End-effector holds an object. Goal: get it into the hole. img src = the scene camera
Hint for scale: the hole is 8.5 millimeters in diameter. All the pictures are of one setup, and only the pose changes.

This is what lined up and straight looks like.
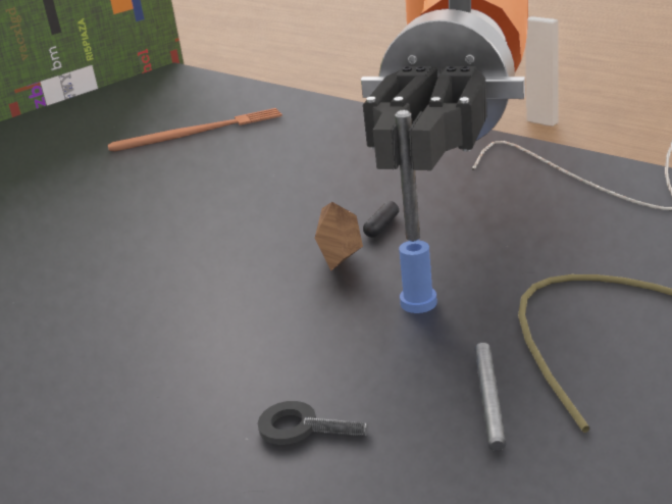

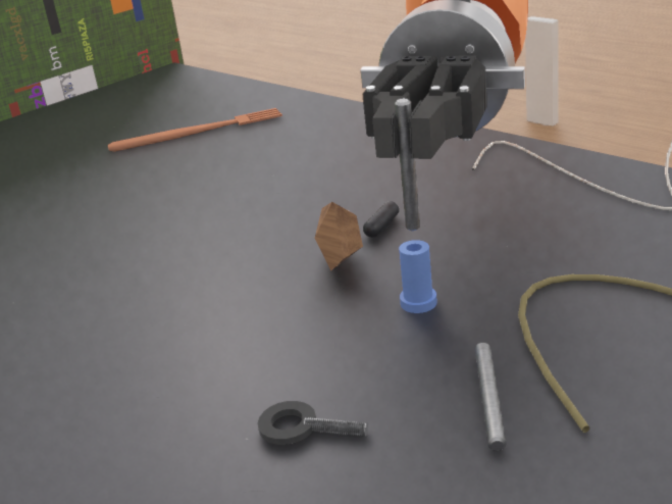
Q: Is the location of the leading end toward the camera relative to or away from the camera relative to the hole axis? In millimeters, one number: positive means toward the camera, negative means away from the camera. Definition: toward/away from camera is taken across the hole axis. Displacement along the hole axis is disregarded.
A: -1.4
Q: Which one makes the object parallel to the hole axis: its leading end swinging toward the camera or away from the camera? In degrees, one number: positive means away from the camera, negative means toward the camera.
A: 0.0
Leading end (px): (413, 228)
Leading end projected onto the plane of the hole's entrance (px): (414, 246)
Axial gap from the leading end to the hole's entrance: 10.5 mm

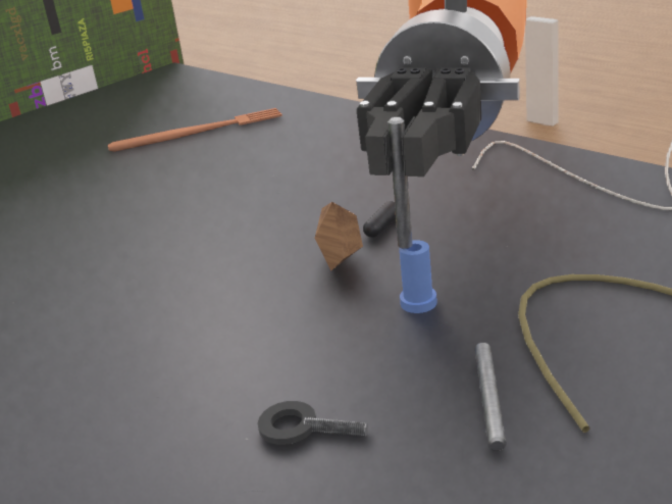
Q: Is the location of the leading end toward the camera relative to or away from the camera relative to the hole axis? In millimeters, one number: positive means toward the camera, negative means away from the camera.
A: 1.8
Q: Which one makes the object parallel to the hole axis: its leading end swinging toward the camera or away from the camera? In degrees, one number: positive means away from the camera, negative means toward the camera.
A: 2.1
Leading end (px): (405, 247)
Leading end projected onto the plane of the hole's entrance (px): (405, 249)
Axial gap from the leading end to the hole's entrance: 1.6 mm

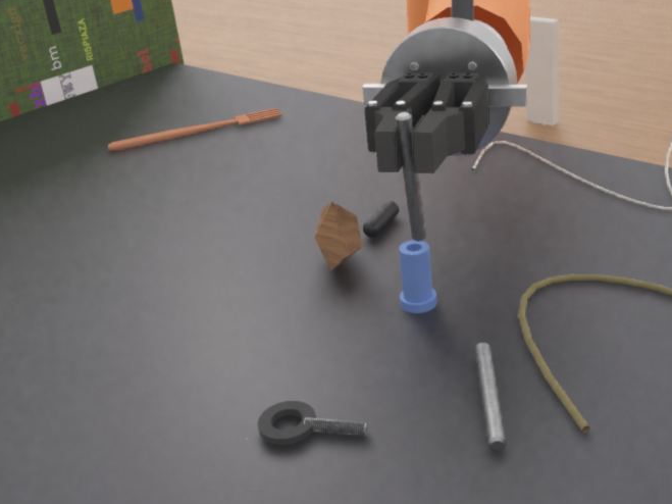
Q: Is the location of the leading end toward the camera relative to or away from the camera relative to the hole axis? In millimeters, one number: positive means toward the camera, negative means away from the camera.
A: 1.6
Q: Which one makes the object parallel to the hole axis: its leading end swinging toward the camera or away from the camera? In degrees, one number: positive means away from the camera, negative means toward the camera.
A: -2.8
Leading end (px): (419, 238)
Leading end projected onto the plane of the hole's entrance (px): (420, 248)
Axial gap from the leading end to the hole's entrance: 5.7 mm
